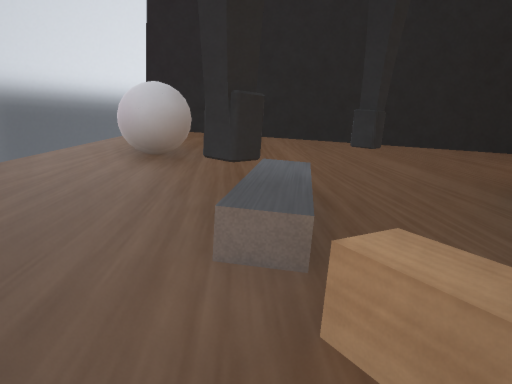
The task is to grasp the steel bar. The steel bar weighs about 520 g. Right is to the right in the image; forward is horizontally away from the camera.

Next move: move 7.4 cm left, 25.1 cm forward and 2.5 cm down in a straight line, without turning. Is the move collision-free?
No.
